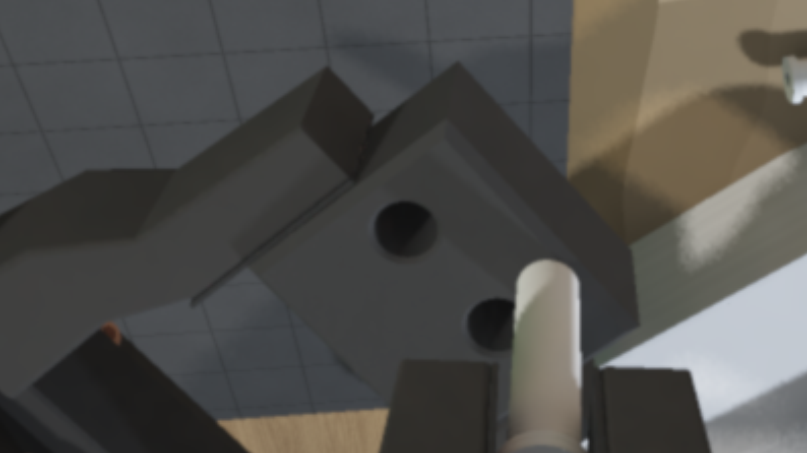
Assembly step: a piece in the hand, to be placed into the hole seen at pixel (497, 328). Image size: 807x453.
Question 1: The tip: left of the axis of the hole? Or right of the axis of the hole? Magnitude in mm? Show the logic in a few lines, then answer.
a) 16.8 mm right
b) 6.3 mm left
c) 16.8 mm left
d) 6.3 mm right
Tip at (547, 287), hole at (497, 328)
Gap along the axis ≈ 0.2 mm
Pushed straight in, it lands at (547, 285)
Its miss has a component of 48.3 px right
Scale that way ≈ 7.7 px/mm
Offset = 48.3 / 7.7 = 6.3 mm
So: d

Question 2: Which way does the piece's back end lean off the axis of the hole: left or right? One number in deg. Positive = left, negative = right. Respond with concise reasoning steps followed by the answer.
Tip at (547, 287)
20 mm back along its center line: (545, 395)
If it were straight, that would be at (546, 398)
The difference has a component of 1.2 px left
At about 8.97 px/mm, that's 1.2 / 8.97 = 0.1 mm
Its back end leans asin(0.1 / 20) = 0° that way
So: 0

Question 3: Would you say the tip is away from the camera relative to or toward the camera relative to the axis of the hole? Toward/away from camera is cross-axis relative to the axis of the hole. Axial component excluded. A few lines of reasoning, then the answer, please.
Tip at (547, 287), hole at (497, 328)
Gap along the axis ≈ 0.2 mm
Pushed straight in, it lands at (547, 285)
Its miss has a component of 44.9 px toward the camera
Scale that way ≈ 6.55 px/mm
Offset = 44.9 / 6.55 = 6.9 mm
So: Toward

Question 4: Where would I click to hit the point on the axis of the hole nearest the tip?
(497, 329)
